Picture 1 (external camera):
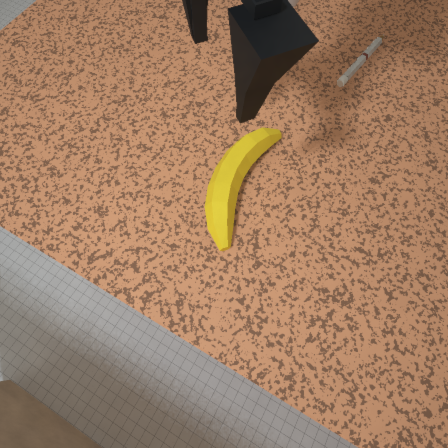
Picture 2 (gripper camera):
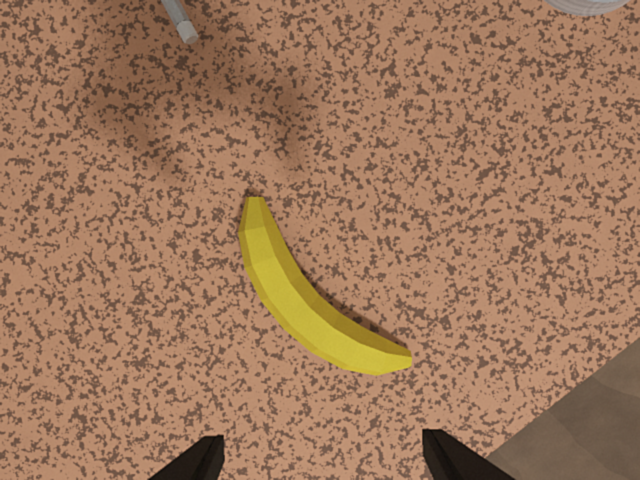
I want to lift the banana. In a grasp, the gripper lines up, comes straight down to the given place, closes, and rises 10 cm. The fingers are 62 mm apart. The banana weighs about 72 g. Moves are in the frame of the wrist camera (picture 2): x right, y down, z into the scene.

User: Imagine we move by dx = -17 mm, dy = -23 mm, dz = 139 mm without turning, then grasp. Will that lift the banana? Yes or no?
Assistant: Yes

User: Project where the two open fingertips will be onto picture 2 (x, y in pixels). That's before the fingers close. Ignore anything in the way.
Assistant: [247, 304] and [343, 301]

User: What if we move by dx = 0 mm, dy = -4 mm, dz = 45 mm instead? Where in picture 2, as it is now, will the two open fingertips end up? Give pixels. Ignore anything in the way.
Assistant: [249, 384] and [395, 380]

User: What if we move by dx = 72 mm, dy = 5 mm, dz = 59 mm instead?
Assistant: [413, 394] and [549, 390]

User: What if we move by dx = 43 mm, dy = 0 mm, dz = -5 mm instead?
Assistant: [362, 456] and [567, 449]
